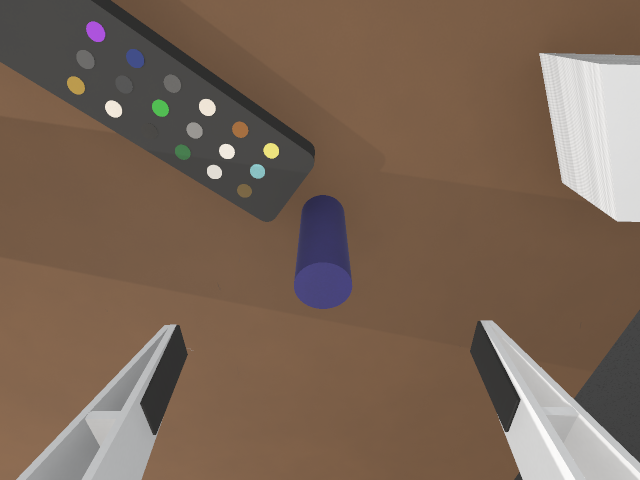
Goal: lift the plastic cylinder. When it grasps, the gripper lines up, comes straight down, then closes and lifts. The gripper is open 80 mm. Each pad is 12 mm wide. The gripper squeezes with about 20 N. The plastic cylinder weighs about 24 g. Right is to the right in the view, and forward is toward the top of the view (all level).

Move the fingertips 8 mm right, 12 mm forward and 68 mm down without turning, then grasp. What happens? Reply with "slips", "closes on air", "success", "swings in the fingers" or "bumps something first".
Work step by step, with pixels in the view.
Open fingertips: [249, 197] and [442, 194]
Their height above the table: 40 mm
Way in: clear.
Between the pads: nothing. They close 11 mm to the side of it.
Answer: closes on air

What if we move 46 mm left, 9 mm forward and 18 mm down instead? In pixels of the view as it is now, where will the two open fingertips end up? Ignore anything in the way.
[46, 275] and [306, 271]

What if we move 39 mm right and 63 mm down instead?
[323, 229] and [514, 226]

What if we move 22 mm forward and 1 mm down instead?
[169, 275] and [490, 270]

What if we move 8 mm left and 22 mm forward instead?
[134, 275] and [459, 270]
